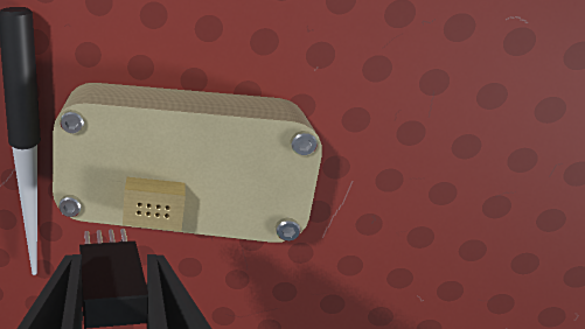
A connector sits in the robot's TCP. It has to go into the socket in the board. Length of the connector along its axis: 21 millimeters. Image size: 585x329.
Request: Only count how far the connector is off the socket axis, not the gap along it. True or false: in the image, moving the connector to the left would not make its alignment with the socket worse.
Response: False
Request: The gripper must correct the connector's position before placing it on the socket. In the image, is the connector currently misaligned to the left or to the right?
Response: To the left
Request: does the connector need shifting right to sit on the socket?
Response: yes
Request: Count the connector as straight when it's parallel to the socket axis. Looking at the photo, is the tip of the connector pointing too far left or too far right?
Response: It's pointing too far left.
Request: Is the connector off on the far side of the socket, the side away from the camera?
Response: No
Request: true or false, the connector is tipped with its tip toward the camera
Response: false
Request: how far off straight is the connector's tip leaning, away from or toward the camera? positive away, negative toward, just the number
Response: +2.2°
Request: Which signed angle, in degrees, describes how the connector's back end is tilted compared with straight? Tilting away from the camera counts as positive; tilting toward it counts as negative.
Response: -2.2°
